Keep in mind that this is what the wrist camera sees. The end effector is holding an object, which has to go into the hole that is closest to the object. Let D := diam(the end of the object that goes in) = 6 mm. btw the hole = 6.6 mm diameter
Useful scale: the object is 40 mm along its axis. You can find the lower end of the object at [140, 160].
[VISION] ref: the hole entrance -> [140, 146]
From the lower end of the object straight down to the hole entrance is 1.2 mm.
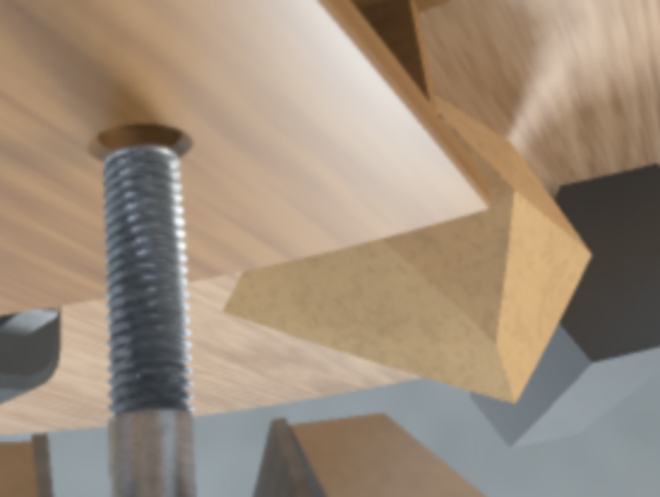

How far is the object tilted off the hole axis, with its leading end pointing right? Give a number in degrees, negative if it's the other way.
-1

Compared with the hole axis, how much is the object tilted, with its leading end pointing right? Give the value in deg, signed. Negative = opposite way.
-1

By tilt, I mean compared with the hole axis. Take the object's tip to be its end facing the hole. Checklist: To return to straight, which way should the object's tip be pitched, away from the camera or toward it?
The tip should be pitched 2° toward the camera.

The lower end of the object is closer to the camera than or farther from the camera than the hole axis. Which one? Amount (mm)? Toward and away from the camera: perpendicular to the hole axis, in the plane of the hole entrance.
closer, 0.1 mm

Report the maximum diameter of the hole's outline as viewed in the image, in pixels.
85 px

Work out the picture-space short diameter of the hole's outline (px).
34 px

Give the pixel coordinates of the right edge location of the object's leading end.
[178, 157]

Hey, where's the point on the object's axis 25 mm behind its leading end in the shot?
[152, 484]

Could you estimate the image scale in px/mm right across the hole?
13.0

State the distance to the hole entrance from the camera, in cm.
8.3 cm

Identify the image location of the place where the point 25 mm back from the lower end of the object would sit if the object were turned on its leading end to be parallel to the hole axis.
[143, 486]

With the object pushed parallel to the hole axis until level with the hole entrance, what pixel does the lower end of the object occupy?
[140, 145]

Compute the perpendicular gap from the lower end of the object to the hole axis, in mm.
0.1 mm
